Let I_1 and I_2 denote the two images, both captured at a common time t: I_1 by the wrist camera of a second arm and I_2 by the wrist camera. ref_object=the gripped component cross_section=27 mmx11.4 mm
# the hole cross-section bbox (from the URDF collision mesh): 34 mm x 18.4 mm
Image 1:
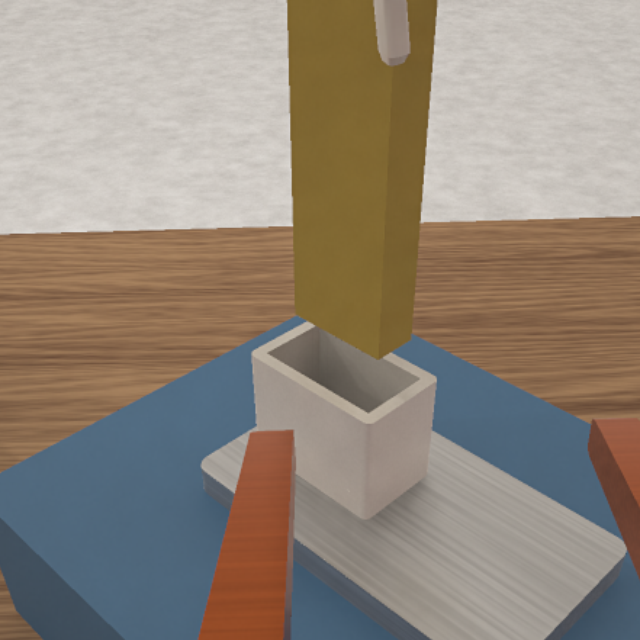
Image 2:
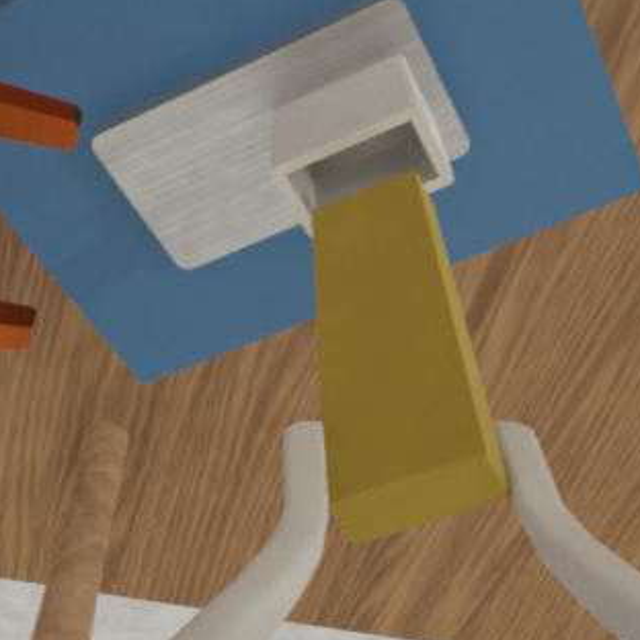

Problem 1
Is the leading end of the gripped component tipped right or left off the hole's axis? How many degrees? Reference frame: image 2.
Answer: 0°
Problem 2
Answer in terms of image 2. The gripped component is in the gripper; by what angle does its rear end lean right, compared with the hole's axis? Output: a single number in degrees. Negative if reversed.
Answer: 0
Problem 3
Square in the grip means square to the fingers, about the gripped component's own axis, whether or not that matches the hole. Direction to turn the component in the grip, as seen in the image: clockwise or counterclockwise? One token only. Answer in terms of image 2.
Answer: clockwise
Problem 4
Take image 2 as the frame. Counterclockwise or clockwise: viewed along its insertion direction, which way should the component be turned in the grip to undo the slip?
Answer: It should be turned clockwise in the grip.
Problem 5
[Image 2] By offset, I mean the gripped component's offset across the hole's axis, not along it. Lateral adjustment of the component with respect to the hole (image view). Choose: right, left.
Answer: Left
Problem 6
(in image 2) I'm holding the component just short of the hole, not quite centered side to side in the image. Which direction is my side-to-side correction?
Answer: Leftward.
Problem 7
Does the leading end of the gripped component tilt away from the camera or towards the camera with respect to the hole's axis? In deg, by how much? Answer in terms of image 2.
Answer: 0°
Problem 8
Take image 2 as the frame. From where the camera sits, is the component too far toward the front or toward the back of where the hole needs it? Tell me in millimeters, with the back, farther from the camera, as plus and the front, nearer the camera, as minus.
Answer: +3 mm
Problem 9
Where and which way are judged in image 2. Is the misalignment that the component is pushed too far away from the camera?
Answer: Yes
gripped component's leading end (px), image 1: [352, 328]
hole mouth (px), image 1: [342, 365]
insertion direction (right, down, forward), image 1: [0.00, 0.76, 0.65]
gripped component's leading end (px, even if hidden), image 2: [372, 206]
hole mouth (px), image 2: [362, 175]
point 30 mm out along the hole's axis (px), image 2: [374, 251]
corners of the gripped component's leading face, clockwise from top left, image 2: [314, 210], [413, 169], [430, 201], [332, 241]
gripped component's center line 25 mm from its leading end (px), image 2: [382, 273]
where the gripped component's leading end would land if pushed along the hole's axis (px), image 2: [368, 185]
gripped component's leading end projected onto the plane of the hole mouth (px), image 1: [351, 359]
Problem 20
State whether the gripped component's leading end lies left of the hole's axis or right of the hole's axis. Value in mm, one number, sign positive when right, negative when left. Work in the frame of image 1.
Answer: 2
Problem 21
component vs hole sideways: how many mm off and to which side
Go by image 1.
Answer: 2 mm, right
